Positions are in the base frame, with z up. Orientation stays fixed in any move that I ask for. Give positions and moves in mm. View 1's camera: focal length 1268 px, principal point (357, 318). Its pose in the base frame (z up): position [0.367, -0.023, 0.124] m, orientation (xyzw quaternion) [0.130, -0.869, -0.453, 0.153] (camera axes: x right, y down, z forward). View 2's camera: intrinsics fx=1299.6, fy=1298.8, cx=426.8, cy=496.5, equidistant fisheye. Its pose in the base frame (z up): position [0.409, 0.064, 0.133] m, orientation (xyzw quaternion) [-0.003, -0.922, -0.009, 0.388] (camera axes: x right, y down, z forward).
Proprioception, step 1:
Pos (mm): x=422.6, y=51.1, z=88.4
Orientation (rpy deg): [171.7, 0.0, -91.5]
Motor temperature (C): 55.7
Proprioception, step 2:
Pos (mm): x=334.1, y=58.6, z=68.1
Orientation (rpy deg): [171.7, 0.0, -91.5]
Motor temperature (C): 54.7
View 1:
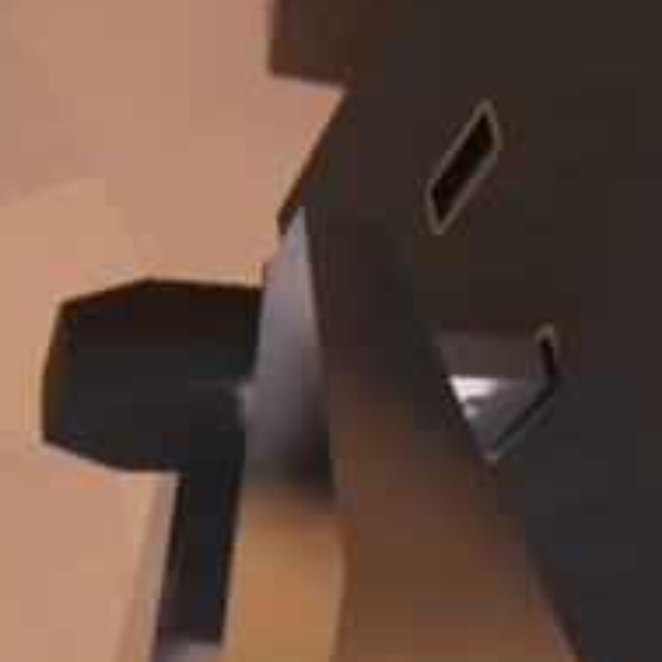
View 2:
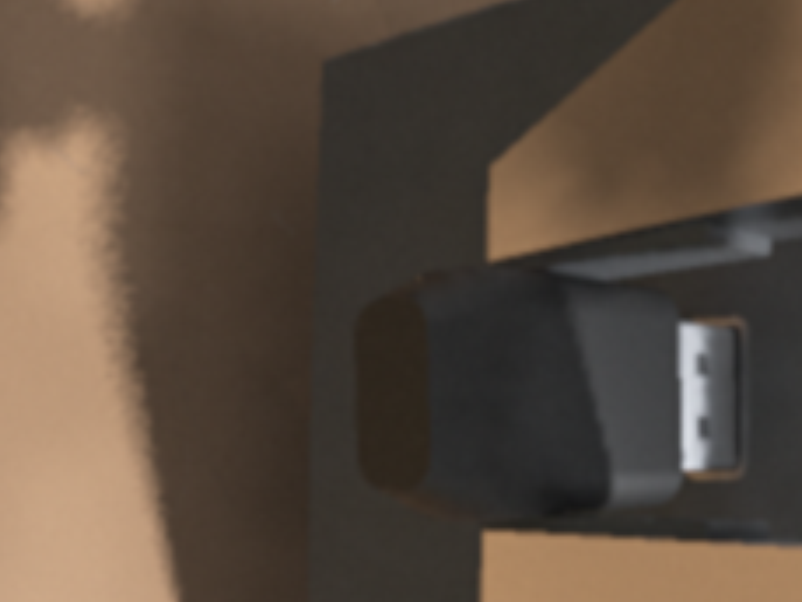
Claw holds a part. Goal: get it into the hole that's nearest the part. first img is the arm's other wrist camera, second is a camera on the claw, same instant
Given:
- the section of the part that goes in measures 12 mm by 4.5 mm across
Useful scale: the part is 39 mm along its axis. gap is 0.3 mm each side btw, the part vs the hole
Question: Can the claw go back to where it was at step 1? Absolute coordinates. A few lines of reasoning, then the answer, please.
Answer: Now at x=334.1, y=58.6, z=68.1
Move by x=88.5, y=-7.5, z=20.3
x: 334.1 + 88.5 = 422.6
y: 58.6 - 7.5 = 51.1
z: 68.1 + 20.3 = 88.4
=> x=422.6, y=51.1, z=88.4

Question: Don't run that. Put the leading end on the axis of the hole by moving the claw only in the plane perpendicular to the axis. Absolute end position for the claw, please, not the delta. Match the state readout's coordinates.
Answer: x=334.1, y=58.6, z=67.9
